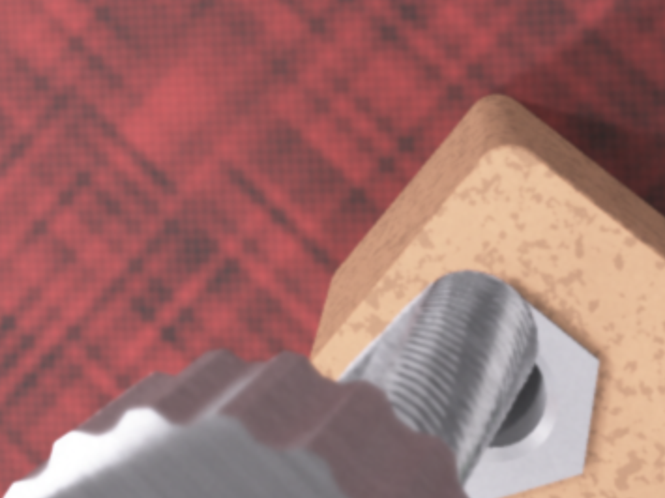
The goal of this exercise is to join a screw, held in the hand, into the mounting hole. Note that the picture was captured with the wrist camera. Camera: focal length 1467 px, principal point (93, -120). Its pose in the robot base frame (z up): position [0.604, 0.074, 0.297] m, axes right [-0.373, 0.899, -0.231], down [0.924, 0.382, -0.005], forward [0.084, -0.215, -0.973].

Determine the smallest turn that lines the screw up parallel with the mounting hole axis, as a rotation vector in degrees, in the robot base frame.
[-12, -5, 0]
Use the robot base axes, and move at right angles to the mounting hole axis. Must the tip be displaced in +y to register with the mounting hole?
Yes
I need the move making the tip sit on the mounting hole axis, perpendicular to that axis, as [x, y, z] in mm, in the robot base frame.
[20.6, 11.8, 0.0]
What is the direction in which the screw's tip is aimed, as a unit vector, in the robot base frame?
[-0.08, 0.20, -0.98]
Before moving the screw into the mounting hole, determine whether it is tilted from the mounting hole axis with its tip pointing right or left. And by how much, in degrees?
Right, 12.6°
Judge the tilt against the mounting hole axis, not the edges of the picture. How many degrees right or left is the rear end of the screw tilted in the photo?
12.6° left.
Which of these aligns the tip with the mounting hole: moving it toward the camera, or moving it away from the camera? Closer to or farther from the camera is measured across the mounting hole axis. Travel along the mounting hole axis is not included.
Away
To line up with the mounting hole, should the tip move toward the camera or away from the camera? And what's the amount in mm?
Away, 23.7 mm
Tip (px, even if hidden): (475, 330)
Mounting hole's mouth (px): (489, 395)
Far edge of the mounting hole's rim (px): (493, 451)
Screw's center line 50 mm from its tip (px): (368, 473)
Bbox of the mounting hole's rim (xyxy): [431, 339, 547, 451]
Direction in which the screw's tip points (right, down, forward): [0.44, 0.00, 0.90]
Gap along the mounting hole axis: 46.4 mm
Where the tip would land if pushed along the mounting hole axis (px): (468, 243)
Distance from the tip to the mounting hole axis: 23.8 mm
